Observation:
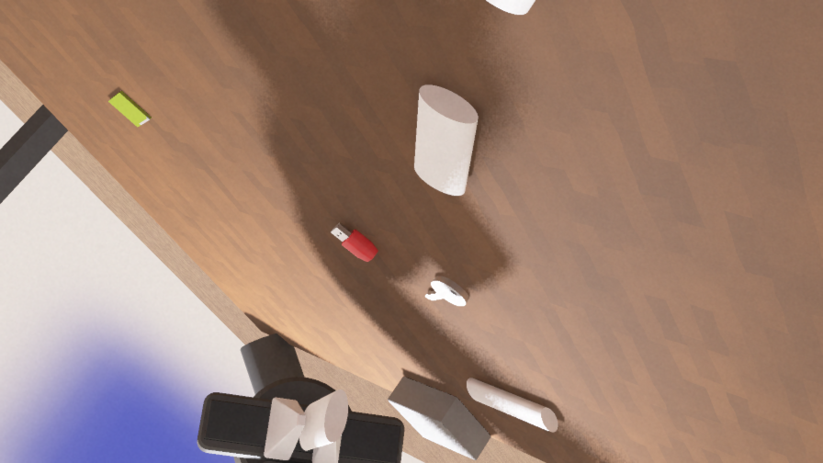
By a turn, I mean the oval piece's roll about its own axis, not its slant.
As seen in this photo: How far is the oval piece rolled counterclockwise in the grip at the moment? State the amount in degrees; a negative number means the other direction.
-3.1
